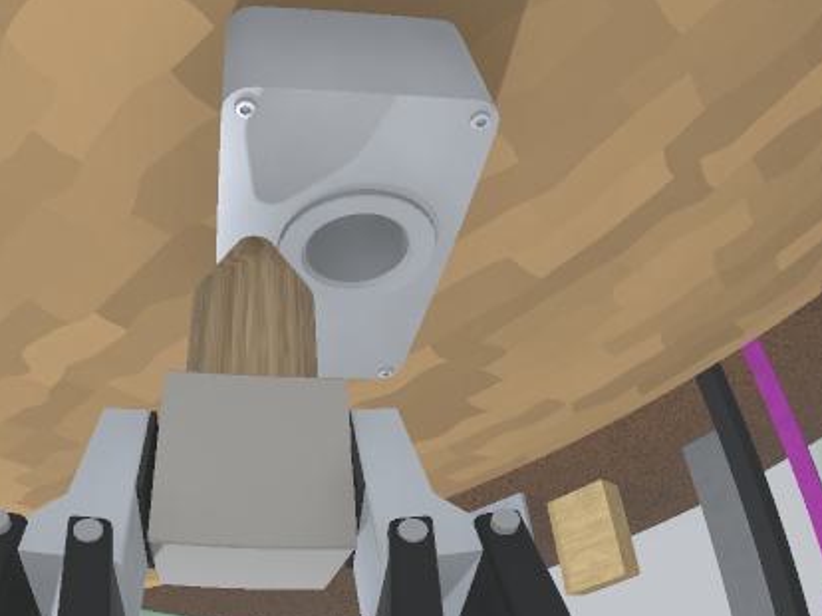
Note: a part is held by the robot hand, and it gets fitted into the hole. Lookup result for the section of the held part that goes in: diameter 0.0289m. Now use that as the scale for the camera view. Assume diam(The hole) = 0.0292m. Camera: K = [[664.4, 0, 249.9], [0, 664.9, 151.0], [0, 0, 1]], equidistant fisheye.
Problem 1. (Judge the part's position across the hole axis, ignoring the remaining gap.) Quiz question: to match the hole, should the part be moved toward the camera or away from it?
Away from it
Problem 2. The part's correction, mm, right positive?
27 mm
